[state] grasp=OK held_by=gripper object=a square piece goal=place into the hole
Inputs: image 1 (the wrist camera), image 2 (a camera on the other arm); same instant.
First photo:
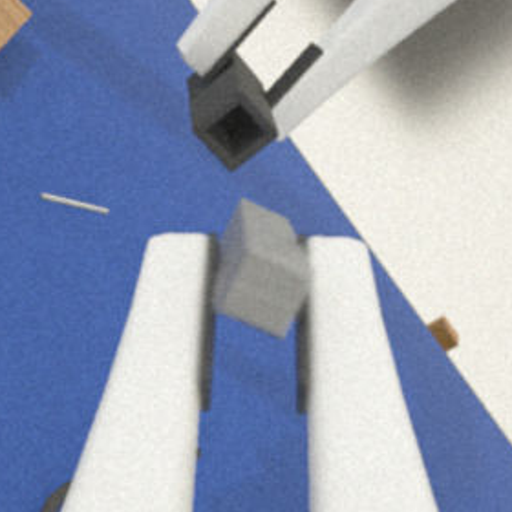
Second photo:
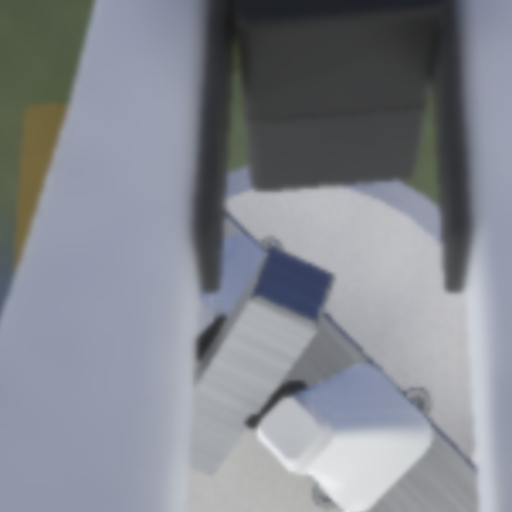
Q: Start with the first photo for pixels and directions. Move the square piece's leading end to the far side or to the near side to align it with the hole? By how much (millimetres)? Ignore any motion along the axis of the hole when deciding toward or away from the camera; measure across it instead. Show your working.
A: The first photo: tip at (253, 230), hole at (236, 133)
The second photo: tip at (295, 284), hole at (325, 114)
Let g be the gap along the axis, d the offset away from the first photo's camera, and s the offset to the right in the first photo
s ≈ -0.6 mm
In the first photo it looks 13.5 mm out along the axis: 0.44 g + 0.9 d = 13.5
In the second photo it looks 16.8 mm out along the axis: 0.44 g - 0.52 d + 0.73 s = 16.8
Solving: g = 36.1 mm, d = -2.6 mm
So: far side, 2.6 mm

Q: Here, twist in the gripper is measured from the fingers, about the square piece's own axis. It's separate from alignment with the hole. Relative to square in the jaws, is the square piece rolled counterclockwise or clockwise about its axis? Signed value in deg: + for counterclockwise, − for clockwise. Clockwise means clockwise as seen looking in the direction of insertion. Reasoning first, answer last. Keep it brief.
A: Across its tip, its midline runs from (233, 221) to (272, 239)
Square in the fingers, that would run from (230, 230) to (275, 231)
So it's rolled about 24° clockwise
So: -24

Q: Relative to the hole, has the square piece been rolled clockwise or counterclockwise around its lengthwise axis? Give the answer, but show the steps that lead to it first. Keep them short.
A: Across its tip, its midline runs from (233, 221) to (272, 239)
Matched to the hole, that would run from (238, 213) to (267, 247)
So it's rolled about 25° counterclockwise
So: counterclockwise

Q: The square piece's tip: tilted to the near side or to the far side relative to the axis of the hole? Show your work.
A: If it were straight, the square piece would be seen about 34° from end-on
It's seen about 10° from end-on
Its tail end leans 34 - 10 = 24° to the near side, so its tip points to the far side
So: far side

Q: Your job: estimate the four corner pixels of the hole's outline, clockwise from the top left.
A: (205, 131), (239, 104), (266, 135), (233, 160)

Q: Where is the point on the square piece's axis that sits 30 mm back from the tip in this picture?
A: (262, 280)

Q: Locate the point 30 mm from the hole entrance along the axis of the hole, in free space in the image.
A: (255, 222)

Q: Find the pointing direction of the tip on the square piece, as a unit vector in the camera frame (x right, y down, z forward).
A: [-0.03, -0.25, 0.97]

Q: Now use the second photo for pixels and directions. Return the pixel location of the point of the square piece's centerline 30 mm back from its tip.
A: (205, 420)

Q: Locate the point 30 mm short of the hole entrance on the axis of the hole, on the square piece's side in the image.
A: (321, 254)

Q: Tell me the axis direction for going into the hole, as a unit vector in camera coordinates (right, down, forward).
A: [0.02, -0.46, -0.89]

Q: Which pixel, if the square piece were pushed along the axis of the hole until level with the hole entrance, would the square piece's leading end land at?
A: (292, 126)

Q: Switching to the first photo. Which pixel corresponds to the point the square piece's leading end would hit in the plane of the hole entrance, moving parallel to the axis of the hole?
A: (230, 121)
